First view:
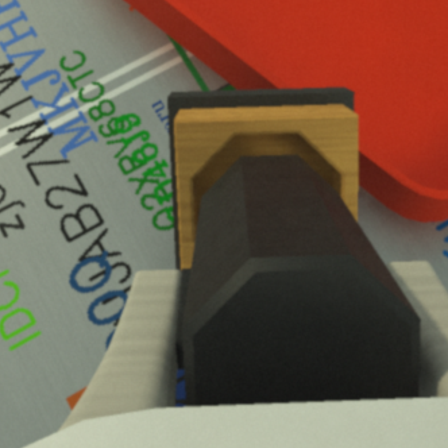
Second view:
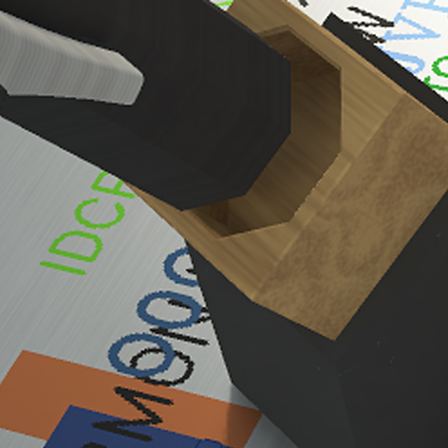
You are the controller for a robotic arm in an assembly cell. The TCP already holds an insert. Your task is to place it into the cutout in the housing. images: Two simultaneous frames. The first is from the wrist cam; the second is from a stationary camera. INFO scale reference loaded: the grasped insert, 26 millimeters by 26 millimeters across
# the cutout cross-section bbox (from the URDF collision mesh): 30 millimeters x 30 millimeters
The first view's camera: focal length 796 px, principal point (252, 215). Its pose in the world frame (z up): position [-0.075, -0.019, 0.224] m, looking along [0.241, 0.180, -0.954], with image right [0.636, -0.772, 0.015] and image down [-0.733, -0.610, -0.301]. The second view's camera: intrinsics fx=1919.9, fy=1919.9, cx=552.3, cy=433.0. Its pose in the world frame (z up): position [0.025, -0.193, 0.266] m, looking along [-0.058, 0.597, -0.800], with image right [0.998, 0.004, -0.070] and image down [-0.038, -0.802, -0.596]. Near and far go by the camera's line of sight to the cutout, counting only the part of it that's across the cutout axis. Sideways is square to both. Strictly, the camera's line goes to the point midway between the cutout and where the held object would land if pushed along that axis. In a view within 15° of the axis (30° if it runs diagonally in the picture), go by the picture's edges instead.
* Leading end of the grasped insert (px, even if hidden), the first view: (270, 220)
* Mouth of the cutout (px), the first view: (268, 208)
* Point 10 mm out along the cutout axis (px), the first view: (271, 220)
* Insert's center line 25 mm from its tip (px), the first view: (278, 257)
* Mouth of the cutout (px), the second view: (250, 132)
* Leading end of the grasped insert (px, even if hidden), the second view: (218, 120)
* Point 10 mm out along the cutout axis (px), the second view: (208, 107)
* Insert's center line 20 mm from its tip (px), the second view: (128, 66)
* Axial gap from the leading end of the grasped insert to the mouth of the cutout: 6.7 mm
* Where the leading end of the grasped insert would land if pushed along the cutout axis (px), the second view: (246, 137)
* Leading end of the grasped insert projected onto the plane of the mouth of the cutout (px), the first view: (268, 212)
